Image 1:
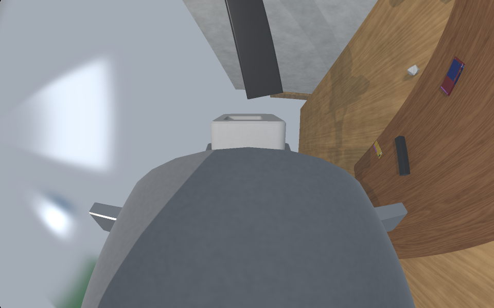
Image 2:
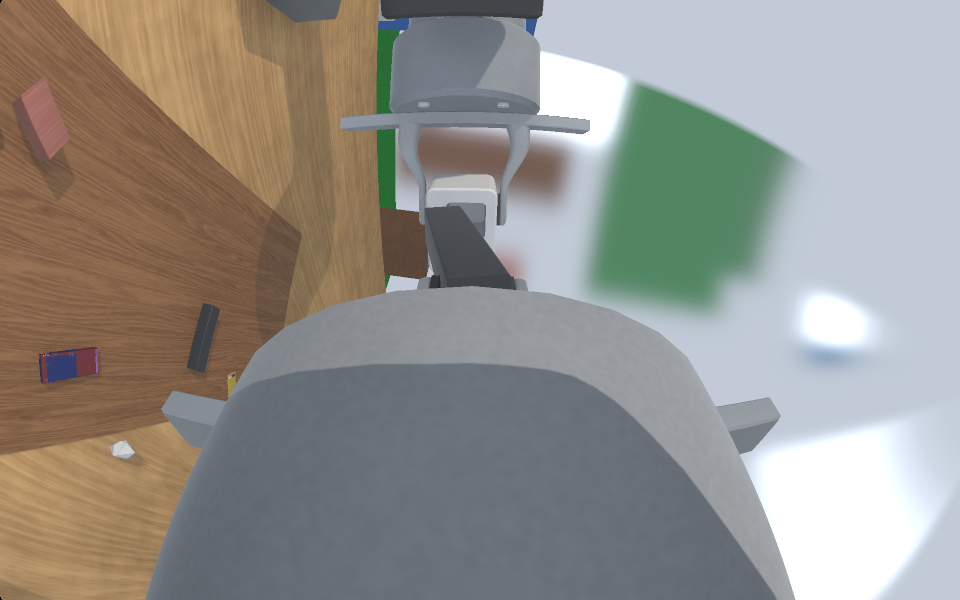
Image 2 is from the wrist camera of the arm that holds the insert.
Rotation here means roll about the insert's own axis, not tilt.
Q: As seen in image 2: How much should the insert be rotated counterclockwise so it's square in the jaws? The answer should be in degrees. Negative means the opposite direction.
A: -1
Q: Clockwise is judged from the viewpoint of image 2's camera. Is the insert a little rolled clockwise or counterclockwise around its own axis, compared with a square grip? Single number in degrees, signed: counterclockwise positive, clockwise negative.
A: +1
